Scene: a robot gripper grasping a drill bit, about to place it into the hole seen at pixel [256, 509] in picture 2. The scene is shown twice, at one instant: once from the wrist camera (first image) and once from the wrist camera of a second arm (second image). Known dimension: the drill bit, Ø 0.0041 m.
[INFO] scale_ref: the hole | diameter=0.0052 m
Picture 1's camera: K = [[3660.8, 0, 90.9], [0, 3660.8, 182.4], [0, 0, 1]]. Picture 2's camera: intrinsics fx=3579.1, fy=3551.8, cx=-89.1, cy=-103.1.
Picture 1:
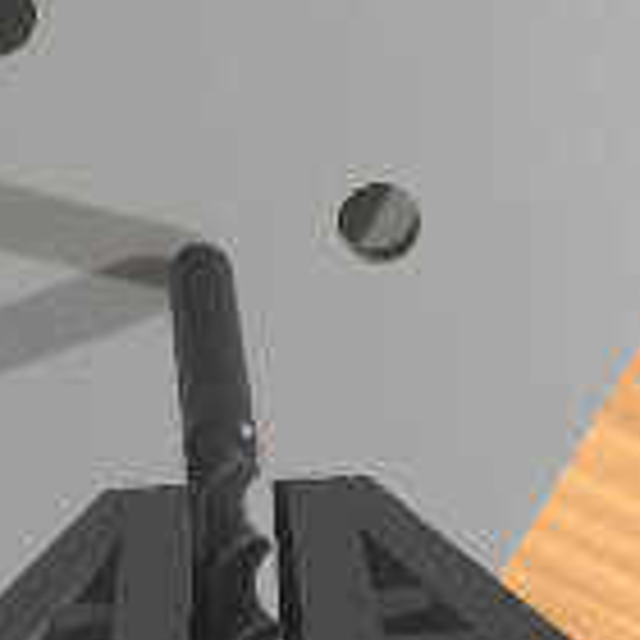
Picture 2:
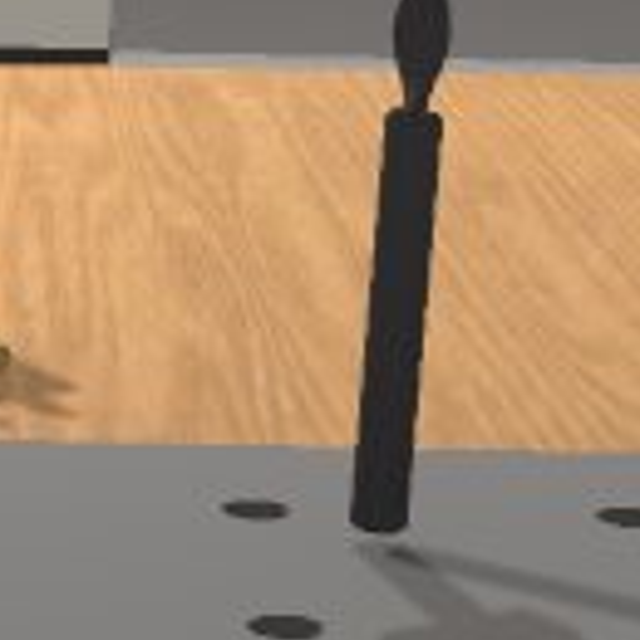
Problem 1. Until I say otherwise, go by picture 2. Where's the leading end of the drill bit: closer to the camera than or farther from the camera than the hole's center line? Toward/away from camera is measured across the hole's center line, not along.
Closer
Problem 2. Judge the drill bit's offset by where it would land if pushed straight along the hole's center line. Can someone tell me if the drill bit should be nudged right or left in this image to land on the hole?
It should be nudged left.
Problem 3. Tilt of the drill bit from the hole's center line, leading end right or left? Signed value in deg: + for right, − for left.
-3.3
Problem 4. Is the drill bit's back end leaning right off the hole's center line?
Yes
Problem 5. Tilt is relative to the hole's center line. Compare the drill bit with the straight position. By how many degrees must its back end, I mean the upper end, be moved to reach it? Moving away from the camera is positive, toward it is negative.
-3.8°
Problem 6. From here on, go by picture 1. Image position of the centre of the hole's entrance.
(378, 223)
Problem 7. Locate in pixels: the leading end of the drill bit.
(199, 272)
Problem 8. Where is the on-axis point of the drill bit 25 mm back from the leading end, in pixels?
(217, 421)
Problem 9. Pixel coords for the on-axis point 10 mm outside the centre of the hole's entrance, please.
(389, 262)
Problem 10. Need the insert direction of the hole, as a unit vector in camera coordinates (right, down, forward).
[0.01, -0.22, 0.98]
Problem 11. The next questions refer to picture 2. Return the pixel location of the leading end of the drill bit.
(377, 528)
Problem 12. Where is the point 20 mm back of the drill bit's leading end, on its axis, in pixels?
(402, 247)
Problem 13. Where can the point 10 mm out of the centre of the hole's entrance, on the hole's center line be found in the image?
(260, 375)
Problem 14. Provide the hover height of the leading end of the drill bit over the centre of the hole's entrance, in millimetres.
1
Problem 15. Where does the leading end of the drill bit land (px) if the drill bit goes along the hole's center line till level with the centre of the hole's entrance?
(377, 545)
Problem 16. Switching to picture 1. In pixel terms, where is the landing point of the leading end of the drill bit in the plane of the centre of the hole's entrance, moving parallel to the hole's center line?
(199, 267)
